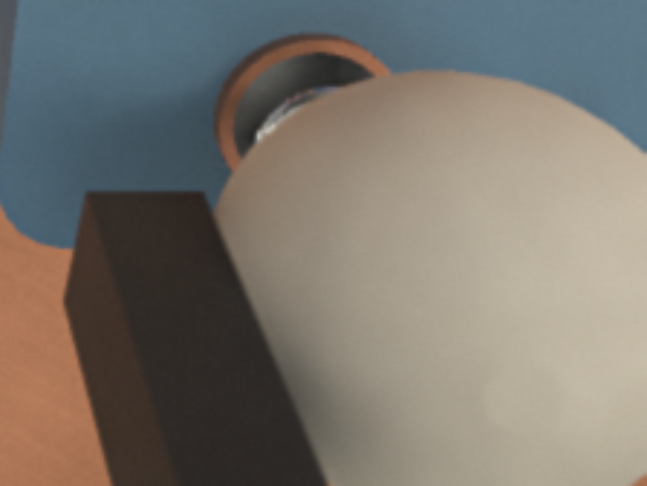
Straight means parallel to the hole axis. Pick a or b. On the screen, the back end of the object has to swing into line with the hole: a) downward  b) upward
a
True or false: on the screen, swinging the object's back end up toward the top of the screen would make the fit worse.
True
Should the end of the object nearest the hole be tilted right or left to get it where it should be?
left
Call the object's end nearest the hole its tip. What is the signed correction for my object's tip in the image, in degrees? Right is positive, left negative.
-6°
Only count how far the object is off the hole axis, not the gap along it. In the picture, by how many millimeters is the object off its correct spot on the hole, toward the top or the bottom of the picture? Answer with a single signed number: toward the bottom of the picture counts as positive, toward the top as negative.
+1 mm
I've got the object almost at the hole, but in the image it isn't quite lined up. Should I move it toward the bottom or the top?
top
